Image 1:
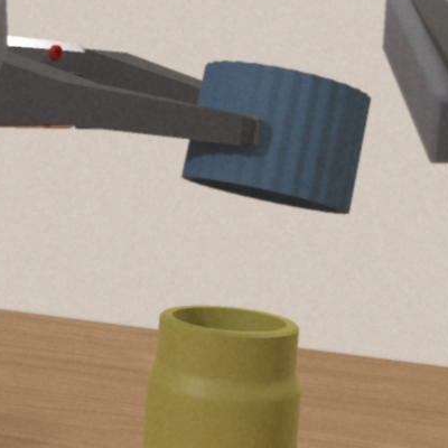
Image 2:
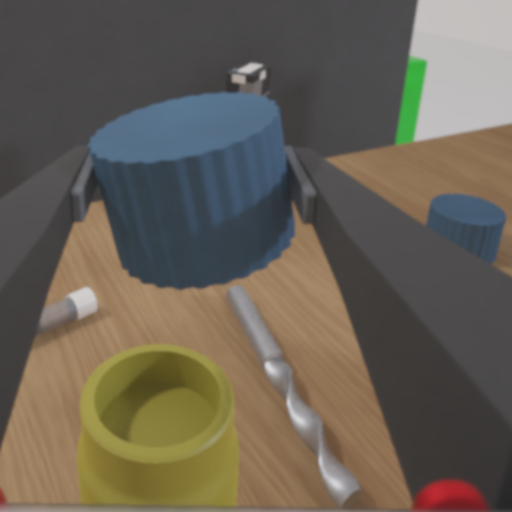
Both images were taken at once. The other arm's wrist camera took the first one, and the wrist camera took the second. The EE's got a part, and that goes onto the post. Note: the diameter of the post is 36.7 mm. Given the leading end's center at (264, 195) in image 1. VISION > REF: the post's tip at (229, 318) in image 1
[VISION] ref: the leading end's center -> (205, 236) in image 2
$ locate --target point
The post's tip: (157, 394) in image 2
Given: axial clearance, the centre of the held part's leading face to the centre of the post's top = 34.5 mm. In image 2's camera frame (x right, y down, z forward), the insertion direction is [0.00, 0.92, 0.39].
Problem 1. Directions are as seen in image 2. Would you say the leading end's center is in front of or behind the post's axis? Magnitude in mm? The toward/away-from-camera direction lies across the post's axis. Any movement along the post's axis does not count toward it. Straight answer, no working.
behind, 15.0 mm
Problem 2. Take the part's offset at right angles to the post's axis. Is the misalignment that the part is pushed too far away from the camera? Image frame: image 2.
Yes
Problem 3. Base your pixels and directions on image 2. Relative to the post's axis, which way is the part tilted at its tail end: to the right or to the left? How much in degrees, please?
left, 12°
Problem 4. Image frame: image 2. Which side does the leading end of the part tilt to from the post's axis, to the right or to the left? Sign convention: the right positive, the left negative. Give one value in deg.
+12
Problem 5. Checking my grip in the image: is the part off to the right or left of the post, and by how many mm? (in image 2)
Right, 11.3 mm
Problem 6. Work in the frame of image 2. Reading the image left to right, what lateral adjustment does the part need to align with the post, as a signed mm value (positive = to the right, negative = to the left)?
-11.3 mm
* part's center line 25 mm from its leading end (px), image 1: (284, 98)
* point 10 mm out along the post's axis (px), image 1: (232, 280)
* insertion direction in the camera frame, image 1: [-0.08, 1.00, -0.03]
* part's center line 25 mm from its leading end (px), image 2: (185, 139)
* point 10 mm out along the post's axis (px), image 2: (157, 361)
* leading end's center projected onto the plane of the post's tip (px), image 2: (202, 351)
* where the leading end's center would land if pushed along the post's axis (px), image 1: (253, 334)
